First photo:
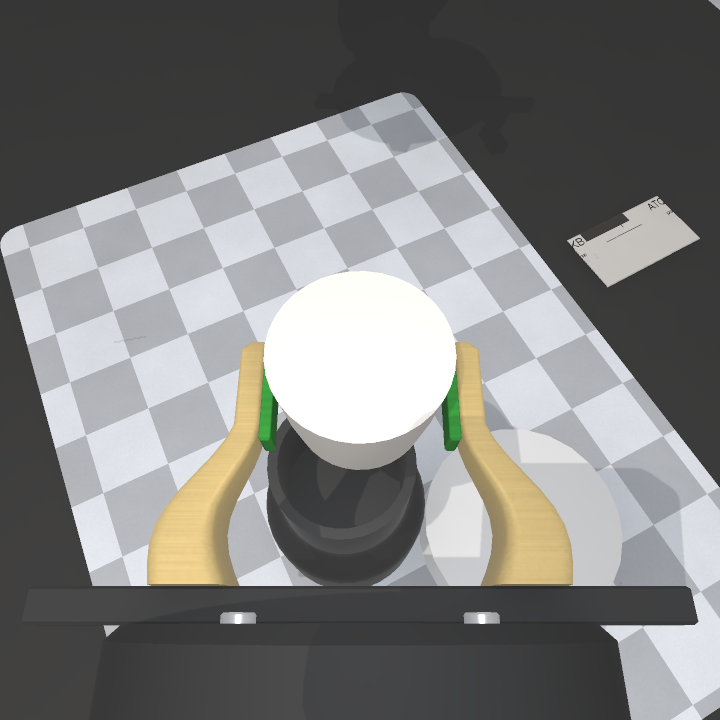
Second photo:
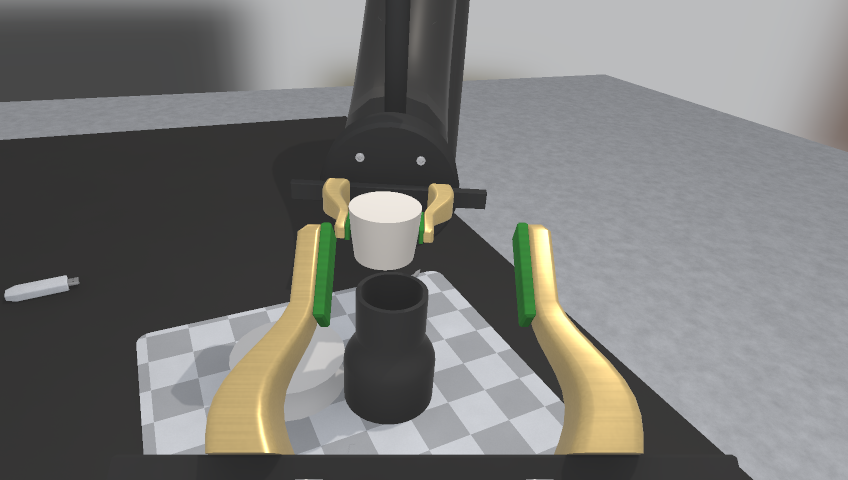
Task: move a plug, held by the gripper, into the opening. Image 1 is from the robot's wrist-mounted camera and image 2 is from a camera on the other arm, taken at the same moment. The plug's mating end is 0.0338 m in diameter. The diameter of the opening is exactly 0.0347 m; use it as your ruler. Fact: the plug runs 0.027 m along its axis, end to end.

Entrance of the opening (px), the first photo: [342, 461]
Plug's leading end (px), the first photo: [359, 404]
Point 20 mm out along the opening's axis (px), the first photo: [339, 438]
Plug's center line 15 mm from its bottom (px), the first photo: [359, 378]
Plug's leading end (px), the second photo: [384, 254]
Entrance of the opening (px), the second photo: [392, 291]
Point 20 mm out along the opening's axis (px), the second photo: [393, 260]
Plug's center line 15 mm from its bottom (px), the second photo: [384, 228]
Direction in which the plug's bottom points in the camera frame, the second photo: [-0.06, 0.87, 0.49]
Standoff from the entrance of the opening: 27 mm
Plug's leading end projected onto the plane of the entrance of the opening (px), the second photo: [382, 297]
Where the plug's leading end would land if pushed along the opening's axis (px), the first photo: [359, 440]

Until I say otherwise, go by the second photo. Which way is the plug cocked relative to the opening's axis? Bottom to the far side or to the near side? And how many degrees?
0.0°

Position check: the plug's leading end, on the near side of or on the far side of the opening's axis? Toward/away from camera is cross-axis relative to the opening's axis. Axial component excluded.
Near side

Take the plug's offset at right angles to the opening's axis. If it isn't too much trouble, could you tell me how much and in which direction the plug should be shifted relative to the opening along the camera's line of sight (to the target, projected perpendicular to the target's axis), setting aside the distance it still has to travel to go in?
6 mm away from the camera

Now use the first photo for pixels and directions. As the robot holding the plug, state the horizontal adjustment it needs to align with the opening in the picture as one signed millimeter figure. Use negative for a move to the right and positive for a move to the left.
+5 mm

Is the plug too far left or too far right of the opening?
right
